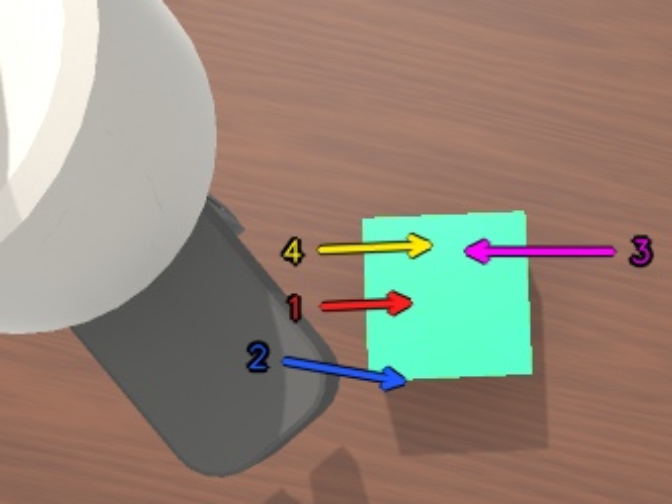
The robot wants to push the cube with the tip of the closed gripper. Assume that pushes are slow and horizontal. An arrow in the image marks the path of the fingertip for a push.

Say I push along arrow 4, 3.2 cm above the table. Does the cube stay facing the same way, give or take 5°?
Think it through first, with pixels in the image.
The push goes from (321, 249) to (427, 245).
In the image, it goes mostly right.
The center of mass is at (447, 300).
The push's line passes above the center of mass.
Pushing right, above the center of mass, turns it clockwise.
Answer: No.
